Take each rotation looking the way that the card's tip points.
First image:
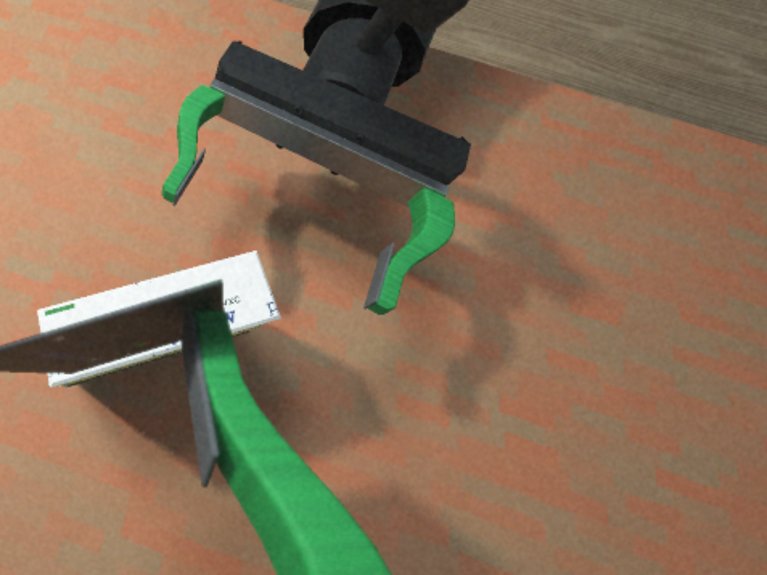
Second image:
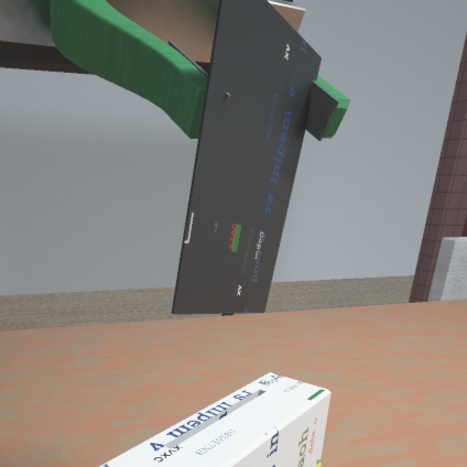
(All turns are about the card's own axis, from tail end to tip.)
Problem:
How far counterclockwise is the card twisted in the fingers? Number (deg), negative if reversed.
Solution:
14
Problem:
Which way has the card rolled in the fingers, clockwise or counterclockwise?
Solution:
Counterclockwise
